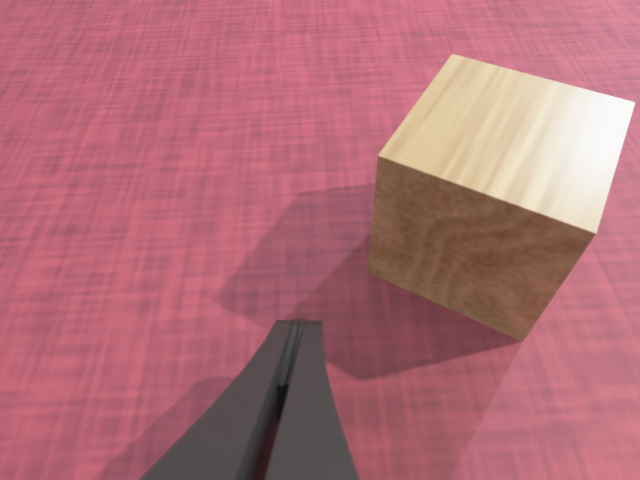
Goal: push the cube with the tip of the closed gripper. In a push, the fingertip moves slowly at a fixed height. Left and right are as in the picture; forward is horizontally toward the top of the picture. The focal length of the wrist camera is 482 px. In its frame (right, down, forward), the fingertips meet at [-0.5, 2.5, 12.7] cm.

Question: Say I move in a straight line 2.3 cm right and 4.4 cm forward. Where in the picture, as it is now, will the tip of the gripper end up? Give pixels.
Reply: [375, 207]

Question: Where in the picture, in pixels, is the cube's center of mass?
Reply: [487, 196]

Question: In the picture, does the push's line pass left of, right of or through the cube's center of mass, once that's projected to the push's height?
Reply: Left of it

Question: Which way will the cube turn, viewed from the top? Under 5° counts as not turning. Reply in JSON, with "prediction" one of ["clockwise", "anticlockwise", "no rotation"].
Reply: {"prediction": "clockwise"}

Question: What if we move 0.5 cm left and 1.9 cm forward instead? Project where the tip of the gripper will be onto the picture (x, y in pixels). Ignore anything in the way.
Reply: [283, 273]

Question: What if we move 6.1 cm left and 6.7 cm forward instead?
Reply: [132, 162]

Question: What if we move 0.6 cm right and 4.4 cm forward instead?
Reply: [322, 208]

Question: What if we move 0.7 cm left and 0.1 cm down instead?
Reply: [272, 336]

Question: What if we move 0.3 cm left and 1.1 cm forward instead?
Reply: [289, 297]
